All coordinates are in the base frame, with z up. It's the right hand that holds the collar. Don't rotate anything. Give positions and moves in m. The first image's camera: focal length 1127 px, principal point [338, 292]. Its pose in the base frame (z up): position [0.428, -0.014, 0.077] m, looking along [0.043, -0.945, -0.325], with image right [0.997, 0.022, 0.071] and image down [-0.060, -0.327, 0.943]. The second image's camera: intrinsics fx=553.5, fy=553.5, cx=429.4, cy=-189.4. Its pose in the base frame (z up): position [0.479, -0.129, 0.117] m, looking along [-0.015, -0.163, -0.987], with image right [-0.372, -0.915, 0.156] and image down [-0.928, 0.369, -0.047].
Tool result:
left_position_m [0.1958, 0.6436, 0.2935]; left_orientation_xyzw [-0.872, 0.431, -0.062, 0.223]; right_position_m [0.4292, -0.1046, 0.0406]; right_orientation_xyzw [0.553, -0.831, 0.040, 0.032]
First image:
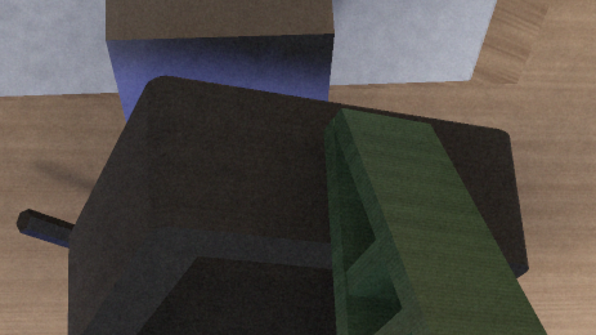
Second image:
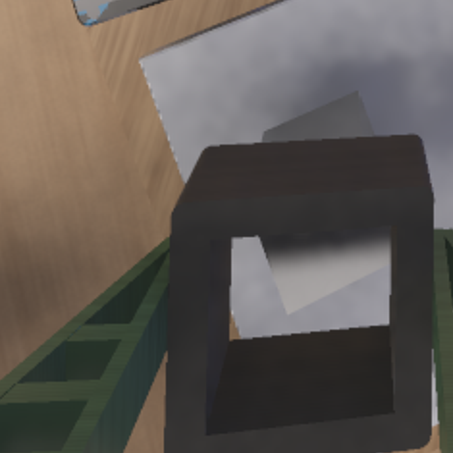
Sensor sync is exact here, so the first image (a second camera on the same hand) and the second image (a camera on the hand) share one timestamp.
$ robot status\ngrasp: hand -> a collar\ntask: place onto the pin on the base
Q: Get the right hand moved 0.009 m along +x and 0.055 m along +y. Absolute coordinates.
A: [0.4382, -0.0496, 0.0406]
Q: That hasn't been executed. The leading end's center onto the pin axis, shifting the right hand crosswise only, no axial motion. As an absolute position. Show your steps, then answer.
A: Now at [0.4292, -0.1046, 0.0406]
Move by [-0.0040, 0.0000, 0.0000]
x: 0.4292 - 0.0040 = 0.4252
y: -0.1046 + 0.0000 = -0.1046
z: 0.0406 + 0.0000 = 0.0406
=> [0.4252, -0.1046, 0.0406]
